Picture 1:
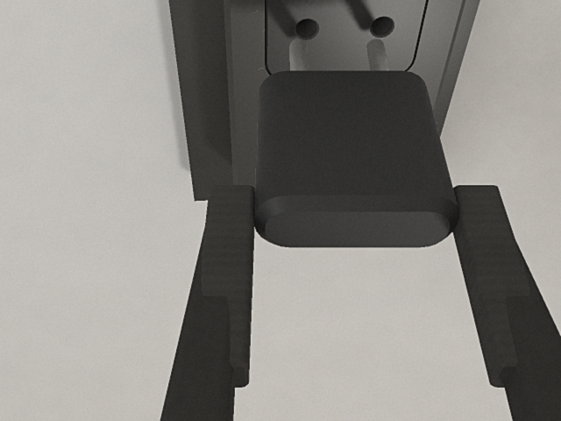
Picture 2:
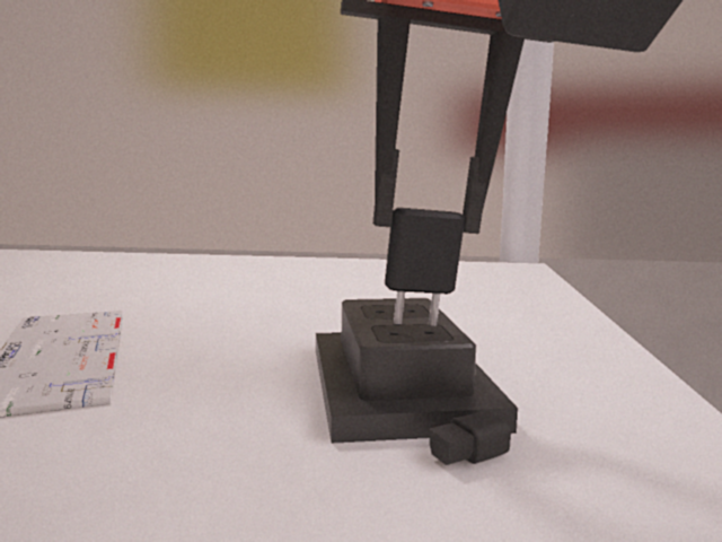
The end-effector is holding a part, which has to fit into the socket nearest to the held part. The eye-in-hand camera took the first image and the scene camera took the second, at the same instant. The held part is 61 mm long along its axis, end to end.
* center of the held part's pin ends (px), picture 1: [336, 45]
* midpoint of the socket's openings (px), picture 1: [344, 28]
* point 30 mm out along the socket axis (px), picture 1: [364, 107]
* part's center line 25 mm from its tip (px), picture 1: [343, 108]
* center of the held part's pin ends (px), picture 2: [414, 324]
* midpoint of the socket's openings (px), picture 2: [411, 333]
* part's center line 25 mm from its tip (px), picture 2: [420, 279]
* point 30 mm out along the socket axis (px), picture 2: [412, 277]
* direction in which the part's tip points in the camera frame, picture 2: [-0.10, 0.97, 0.23]
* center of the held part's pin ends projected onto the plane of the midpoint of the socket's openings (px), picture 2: [414, 331]
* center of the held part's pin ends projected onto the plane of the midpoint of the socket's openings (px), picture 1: [334, 36]
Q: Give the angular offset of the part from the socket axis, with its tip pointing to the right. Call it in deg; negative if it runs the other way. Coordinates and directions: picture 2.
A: -5
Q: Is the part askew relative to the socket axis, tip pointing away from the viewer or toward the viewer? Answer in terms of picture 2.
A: away
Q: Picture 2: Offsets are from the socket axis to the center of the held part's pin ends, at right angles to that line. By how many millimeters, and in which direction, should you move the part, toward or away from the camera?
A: 2.7 mm toward the camera
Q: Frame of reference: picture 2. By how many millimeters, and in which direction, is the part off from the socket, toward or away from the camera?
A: 2.7 mm away from the camera
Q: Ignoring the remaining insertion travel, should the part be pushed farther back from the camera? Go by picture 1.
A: No.
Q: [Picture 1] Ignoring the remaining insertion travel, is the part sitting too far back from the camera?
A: Yes.
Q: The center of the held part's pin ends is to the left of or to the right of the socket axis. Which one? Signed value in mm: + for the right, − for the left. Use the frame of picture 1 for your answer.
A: -2.8
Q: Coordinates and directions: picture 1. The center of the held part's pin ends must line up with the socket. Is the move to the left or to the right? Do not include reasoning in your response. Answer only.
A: right
